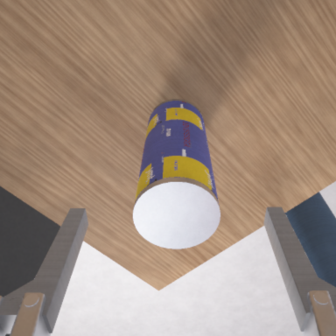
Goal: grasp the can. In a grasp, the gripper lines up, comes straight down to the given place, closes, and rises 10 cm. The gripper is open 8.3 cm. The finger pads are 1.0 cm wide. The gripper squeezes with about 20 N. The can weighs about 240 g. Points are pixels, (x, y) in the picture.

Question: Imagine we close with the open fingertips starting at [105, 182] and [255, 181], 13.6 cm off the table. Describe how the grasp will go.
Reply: The fingers miss it, and close on air.
